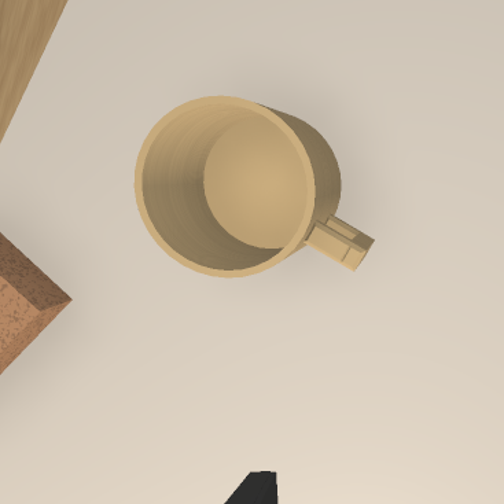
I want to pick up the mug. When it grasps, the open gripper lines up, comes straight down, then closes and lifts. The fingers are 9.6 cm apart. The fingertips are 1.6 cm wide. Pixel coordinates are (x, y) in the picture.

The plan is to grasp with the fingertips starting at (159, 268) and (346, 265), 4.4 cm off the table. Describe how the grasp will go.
A finger hits the mug on the way in.
